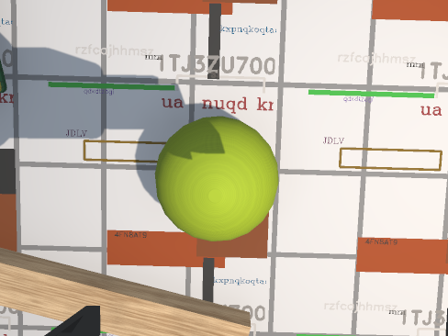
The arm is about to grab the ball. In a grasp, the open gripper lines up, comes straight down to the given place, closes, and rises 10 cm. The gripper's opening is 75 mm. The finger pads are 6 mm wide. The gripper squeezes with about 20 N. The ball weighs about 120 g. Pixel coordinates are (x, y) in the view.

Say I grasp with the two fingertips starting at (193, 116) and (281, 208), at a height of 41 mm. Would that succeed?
Yes
